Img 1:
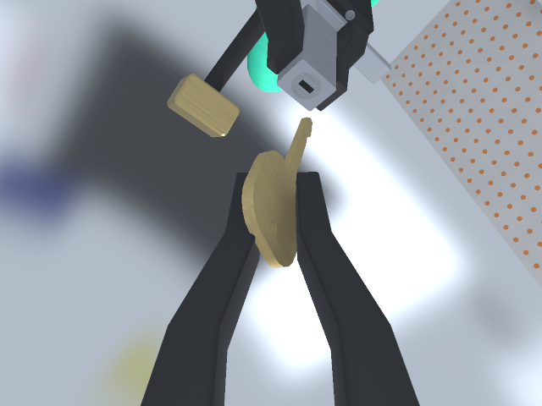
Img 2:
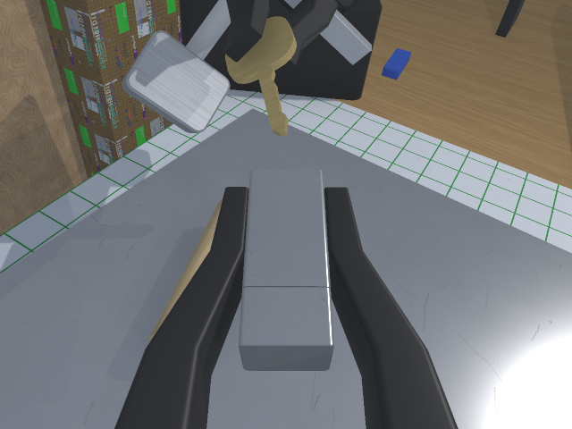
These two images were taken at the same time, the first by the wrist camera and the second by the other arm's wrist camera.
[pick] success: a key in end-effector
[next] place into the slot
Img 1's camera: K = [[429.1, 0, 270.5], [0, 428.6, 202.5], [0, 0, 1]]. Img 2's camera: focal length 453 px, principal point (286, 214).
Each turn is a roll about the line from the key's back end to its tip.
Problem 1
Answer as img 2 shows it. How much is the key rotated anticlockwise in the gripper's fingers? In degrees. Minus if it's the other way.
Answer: -22
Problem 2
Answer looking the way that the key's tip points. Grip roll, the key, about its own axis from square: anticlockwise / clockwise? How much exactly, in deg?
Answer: 22 deg anticlockwise
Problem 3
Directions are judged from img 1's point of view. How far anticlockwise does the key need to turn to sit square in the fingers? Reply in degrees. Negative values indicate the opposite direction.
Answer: -22
